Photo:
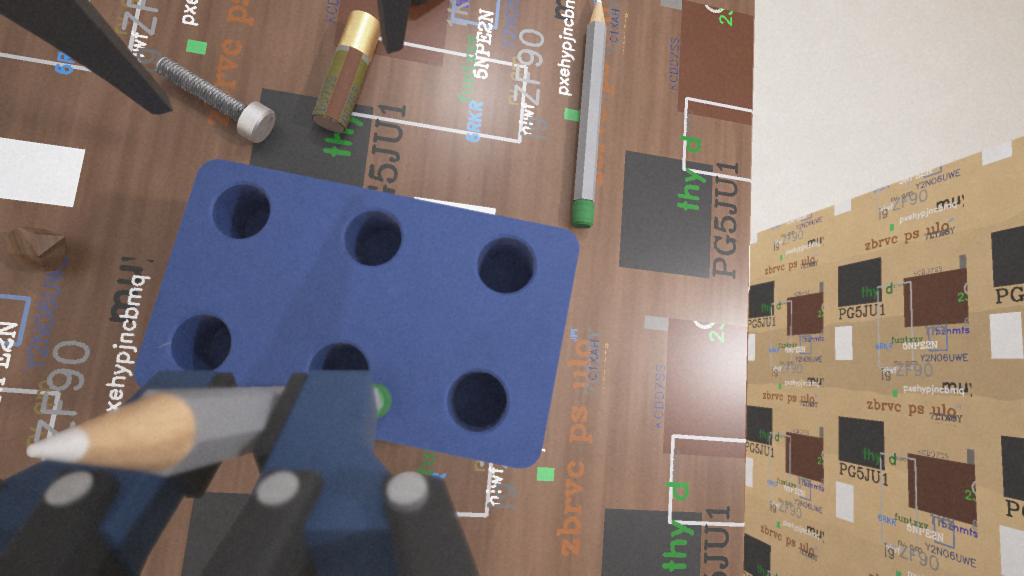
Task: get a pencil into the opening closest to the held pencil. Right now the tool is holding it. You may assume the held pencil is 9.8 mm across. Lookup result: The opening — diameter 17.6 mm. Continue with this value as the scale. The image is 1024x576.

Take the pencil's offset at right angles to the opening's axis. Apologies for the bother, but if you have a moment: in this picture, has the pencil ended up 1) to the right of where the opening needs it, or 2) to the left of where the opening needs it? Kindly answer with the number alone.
1
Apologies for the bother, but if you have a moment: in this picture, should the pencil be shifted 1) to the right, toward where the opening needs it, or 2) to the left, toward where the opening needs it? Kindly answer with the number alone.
2
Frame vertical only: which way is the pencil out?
Toward the bottom
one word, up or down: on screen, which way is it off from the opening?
down
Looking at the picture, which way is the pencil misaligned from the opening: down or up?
Down
